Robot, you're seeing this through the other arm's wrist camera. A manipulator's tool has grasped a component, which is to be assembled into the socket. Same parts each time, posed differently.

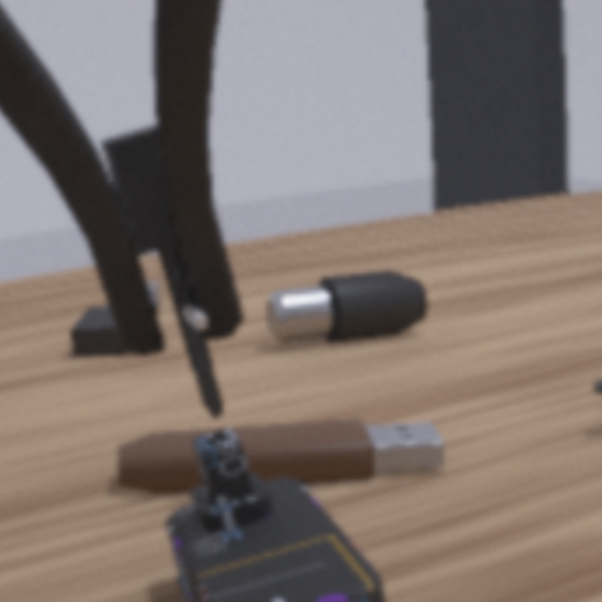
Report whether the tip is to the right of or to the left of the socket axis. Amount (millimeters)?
0.8 mm right

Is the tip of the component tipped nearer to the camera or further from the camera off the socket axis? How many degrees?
1° nearer
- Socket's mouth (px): x=216, y=438
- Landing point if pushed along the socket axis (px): x=223, y=446

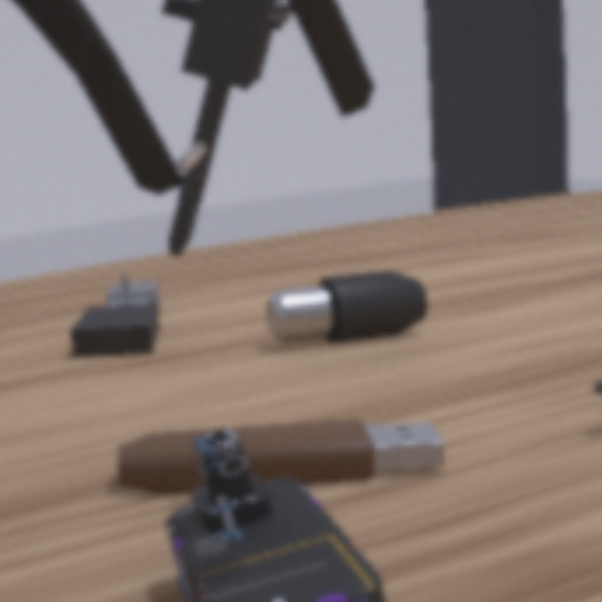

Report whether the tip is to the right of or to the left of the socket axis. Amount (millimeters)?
0.8 mm right

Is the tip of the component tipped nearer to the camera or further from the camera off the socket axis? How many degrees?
13° further
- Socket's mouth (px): x=216, y=438
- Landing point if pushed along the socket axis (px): x=225, y=449

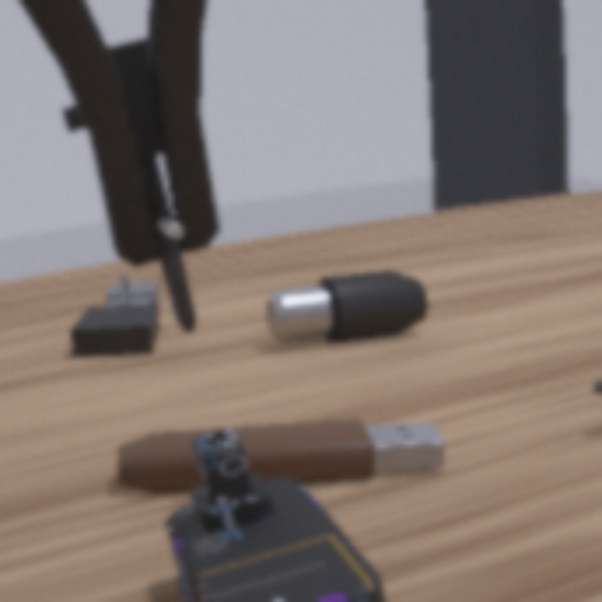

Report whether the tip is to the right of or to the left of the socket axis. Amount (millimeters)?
0.0 mm

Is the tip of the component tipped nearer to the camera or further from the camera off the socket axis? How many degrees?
0°
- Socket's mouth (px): x=216, y=438
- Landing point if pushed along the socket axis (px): x=216, y=438

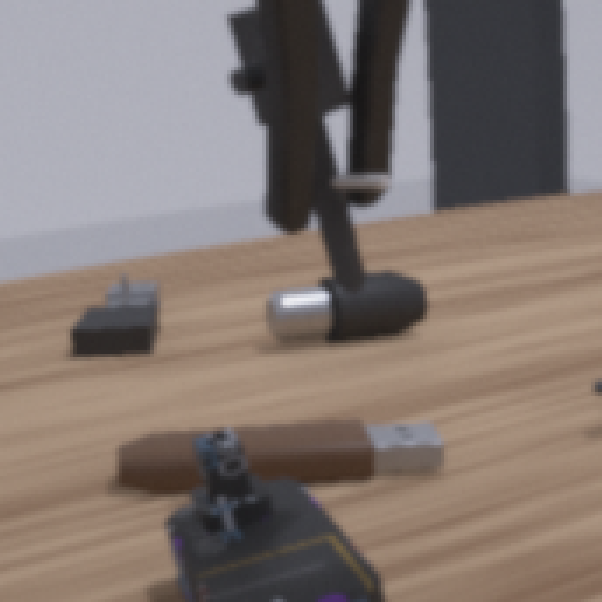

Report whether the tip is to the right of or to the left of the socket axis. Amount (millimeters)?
21.1 mm right

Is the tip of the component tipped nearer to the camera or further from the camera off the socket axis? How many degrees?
3° further
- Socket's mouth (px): x=216, y=438
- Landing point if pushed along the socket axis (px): x=378, y=407

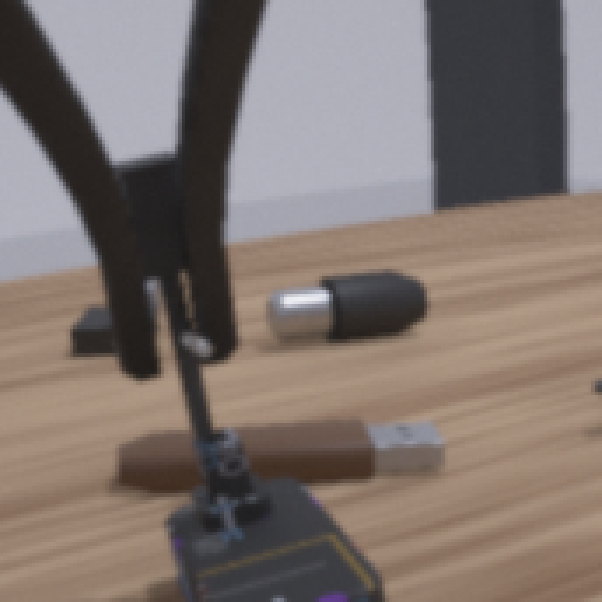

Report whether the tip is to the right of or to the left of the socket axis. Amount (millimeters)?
1.5 mm left

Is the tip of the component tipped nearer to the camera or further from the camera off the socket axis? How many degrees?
0°
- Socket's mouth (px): x=216, y=438
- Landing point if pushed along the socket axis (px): x=204, y=441

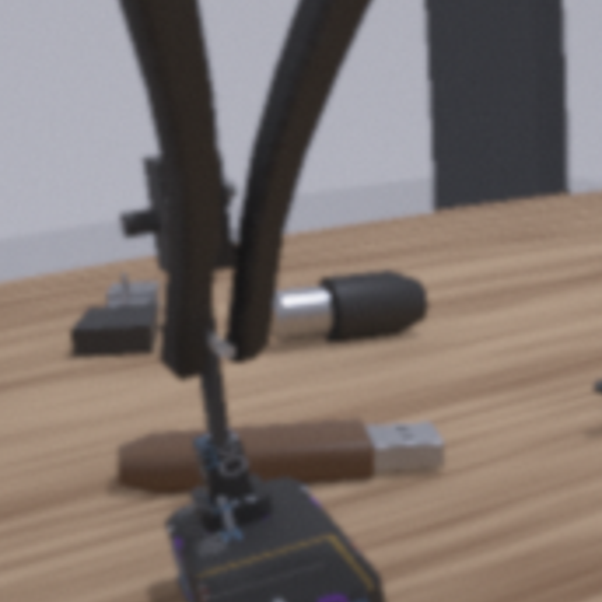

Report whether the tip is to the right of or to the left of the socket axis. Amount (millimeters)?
0.3 mm right
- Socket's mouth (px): x=216, y=438
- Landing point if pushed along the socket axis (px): x=220, y=445

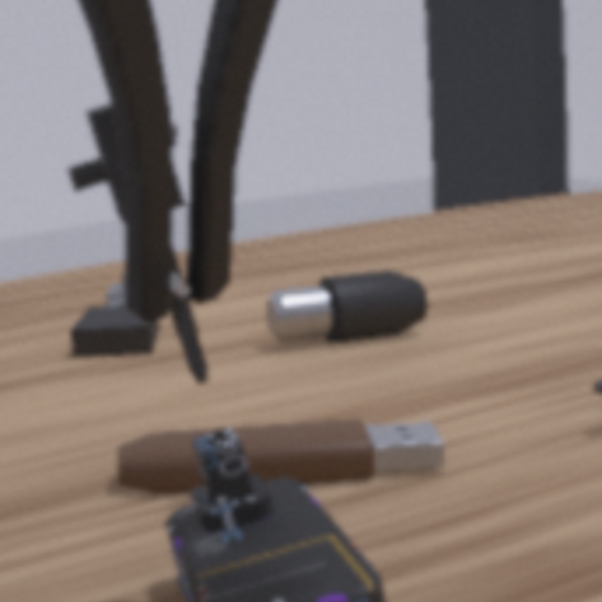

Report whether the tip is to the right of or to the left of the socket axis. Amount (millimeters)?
0.0 mm

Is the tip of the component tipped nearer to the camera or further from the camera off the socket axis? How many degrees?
0°
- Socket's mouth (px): x=216, y=438
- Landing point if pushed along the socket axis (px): x=216, y=438

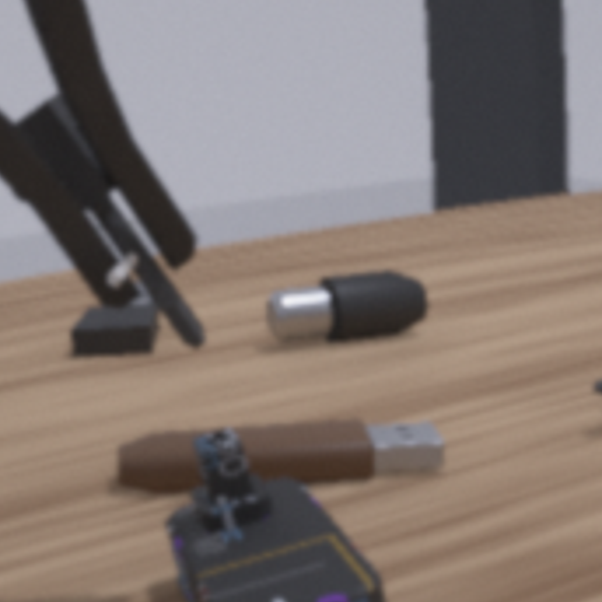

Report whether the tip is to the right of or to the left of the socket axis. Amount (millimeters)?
1.0 mm right

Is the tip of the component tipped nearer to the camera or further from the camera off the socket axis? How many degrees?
4° nearer
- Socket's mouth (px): x=216, y=438
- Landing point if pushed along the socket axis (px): x=221, y=429
